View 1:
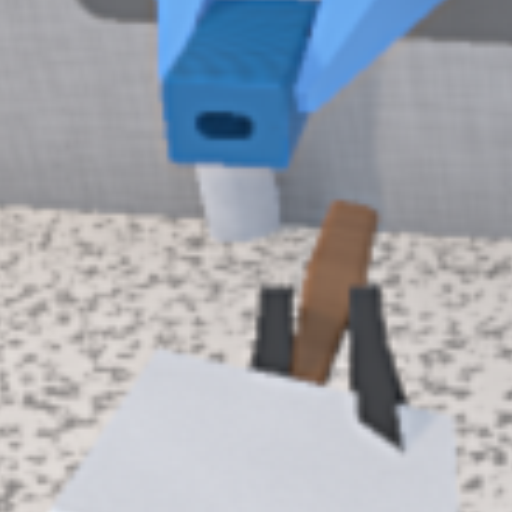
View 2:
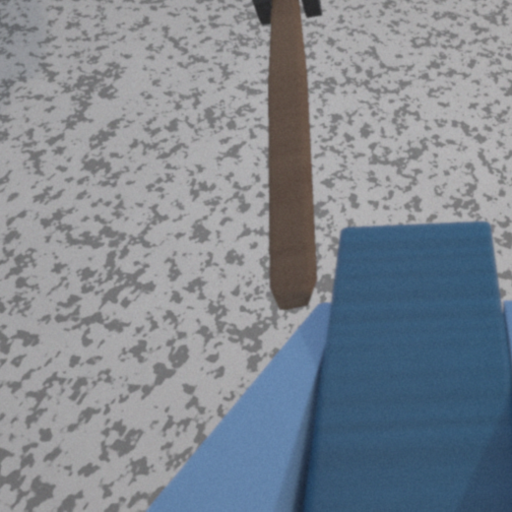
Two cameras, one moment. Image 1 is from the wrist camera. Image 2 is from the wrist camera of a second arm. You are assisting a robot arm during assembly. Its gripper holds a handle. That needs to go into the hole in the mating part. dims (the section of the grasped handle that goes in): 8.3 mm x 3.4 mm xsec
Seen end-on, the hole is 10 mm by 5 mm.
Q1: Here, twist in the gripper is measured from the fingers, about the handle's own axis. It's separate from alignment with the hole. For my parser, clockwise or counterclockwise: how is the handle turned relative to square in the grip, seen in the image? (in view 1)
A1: clockwise
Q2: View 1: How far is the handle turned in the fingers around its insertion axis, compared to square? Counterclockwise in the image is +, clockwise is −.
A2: -13°
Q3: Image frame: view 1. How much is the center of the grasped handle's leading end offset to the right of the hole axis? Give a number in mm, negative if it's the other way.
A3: 25.1
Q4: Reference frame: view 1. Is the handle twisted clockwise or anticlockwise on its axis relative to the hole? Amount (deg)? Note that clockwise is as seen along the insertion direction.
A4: 12 degrees clockwise
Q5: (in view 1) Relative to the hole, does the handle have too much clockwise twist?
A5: Yes.
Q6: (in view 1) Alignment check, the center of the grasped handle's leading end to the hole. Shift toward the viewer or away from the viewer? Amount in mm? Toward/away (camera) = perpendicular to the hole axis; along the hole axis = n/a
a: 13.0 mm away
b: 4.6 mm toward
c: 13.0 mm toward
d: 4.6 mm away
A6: b
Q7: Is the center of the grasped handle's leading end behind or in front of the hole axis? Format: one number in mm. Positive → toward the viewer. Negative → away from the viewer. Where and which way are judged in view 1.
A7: -4.6
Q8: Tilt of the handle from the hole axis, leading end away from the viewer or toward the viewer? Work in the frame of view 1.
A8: Away
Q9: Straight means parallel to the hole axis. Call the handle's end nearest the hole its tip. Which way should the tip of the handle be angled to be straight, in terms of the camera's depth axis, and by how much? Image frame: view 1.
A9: Toward the camera, 21°
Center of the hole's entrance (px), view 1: (224, 126)
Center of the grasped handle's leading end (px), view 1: (355, 209)
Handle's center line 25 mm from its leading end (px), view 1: (345, 242)
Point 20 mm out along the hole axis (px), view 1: (192, 188)
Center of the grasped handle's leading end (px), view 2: (294, 307)
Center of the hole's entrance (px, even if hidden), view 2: (418, 256)
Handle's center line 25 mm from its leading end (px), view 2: (290, 171)
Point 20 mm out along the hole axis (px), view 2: (417, 162)
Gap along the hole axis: 1.1 mm
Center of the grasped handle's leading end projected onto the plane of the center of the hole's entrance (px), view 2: (292, 313)
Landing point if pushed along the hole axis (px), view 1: (356, 205)
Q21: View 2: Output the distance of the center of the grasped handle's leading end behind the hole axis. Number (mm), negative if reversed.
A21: 17.8
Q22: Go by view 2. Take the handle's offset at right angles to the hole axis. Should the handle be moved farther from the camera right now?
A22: No
